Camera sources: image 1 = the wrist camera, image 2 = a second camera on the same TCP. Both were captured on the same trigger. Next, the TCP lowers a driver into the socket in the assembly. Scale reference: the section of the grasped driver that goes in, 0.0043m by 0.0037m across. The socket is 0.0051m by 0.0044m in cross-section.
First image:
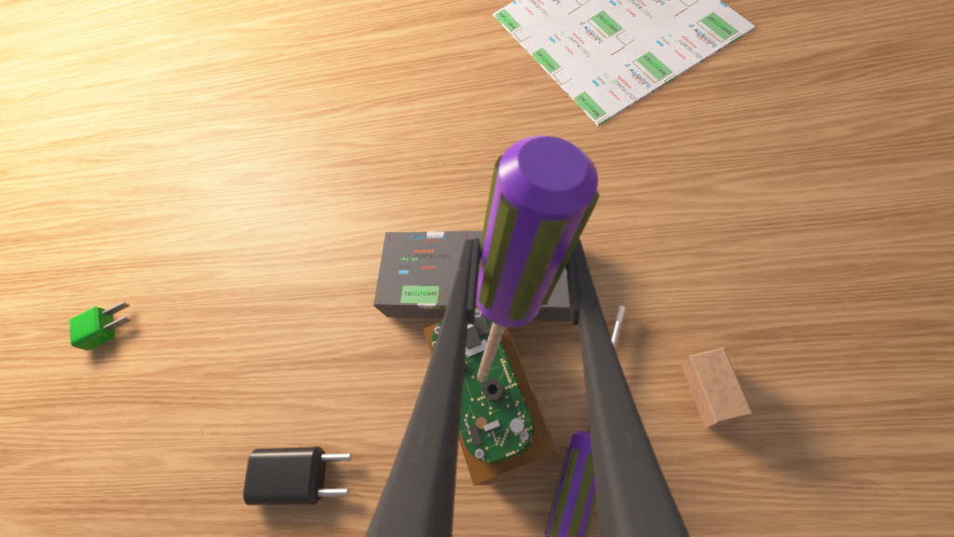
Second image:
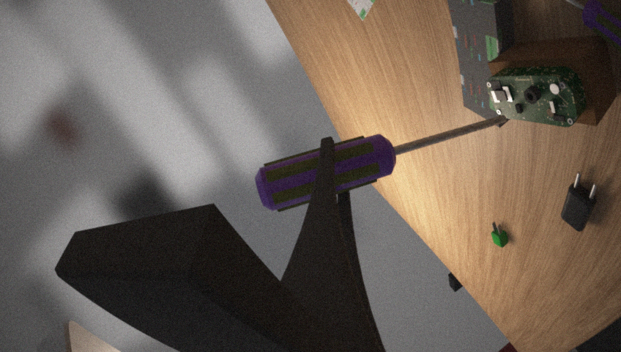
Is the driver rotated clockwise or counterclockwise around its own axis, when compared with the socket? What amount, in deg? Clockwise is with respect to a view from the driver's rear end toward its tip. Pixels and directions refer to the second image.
Clockwise, 21°

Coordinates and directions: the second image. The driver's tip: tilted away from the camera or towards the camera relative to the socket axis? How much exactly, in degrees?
Away, 9°

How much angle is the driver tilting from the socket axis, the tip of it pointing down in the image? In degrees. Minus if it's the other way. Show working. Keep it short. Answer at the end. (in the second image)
Tip at [504, 118]
50 mm back along its center line: [436, 138]
If it were straight, that would be at [443, 167]
The difference has a component of 26.2 px up in the image
At about 2.04 px/mm, that's 26.2 / 2.04 = 12.8 mm
Its rear end leans asin(12.8 / 50) = 15° that way, so its tip points down in the image
Answer: 15

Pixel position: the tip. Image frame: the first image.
[481, 377]

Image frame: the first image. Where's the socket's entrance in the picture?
[492, 389]

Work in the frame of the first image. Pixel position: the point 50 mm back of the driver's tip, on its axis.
[496, 333]

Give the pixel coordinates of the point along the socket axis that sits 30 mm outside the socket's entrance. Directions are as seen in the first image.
[480, 377]

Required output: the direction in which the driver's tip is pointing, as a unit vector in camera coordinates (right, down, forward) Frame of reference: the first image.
[-0.09, 0.48, 0.87]

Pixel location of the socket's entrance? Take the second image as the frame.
[530, 96]

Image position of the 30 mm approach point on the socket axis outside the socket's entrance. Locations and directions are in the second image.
[503, 120]

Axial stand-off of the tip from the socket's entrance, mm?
28.7 mm

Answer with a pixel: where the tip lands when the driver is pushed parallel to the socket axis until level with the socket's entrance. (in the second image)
[530, 96]

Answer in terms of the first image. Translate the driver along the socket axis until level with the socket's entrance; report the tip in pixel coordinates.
[493, 389]
